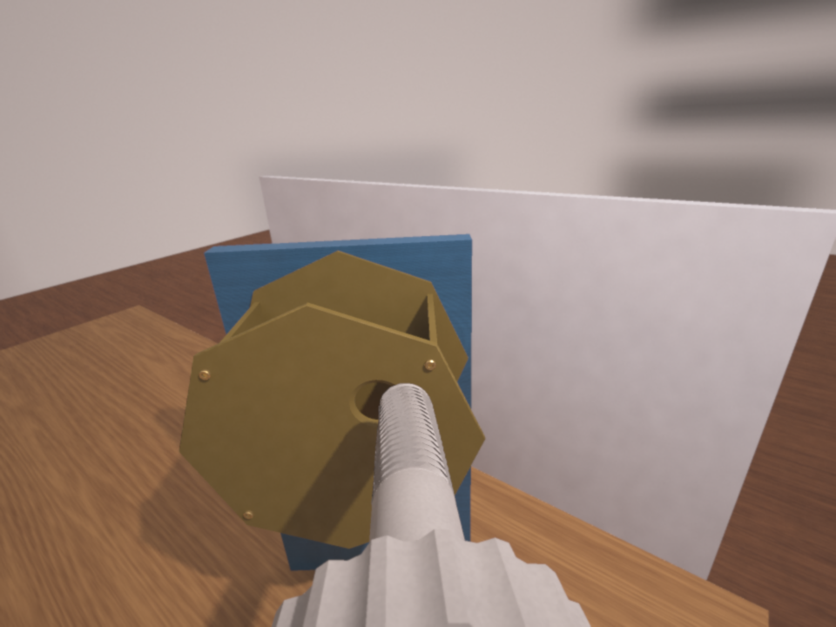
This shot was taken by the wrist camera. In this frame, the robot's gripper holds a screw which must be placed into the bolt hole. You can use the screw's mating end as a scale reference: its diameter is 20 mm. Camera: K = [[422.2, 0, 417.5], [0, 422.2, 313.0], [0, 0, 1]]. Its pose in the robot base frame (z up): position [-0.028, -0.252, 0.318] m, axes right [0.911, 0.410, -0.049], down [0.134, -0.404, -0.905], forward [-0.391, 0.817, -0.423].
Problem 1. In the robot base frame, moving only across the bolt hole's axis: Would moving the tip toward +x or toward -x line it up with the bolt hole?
-x
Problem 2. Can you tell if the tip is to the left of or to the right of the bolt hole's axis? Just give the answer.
Right
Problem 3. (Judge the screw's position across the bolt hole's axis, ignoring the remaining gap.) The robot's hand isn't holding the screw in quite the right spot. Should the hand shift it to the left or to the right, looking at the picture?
It should shift it to the left.
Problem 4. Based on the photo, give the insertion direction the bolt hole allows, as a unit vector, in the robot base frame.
[-0.41, 0.91, 0.00]
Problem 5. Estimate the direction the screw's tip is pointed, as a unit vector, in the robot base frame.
[-0.46, 0.85, -0.25]
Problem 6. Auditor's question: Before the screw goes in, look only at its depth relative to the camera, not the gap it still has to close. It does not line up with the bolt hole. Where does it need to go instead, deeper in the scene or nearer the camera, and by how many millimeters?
Deeper in the scene, 13.2 mm
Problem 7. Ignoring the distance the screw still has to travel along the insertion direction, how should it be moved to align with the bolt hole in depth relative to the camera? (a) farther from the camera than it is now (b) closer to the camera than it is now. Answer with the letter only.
a
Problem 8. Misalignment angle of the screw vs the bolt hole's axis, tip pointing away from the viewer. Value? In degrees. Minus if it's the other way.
+15
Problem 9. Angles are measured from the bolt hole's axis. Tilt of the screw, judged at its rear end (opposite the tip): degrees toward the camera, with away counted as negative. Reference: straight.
15°
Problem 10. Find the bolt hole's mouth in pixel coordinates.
[378, 404]
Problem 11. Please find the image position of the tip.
[405, 407]
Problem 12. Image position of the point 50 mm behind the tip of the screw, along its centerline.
[412, 486]
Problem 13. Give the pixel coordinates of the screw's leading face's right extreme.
[429, 409]
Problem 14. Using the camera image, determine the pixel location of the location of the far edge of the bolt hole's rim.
[376, 423]
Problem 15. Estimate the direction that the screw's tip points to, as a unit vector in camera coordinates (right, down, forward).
[-0.06, -0.18, 0.98]
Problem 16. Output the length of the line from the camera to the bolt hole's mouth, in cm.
18.2 cm
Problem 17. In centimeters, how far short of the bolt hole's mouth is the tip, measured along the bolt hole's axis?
1.81 cm
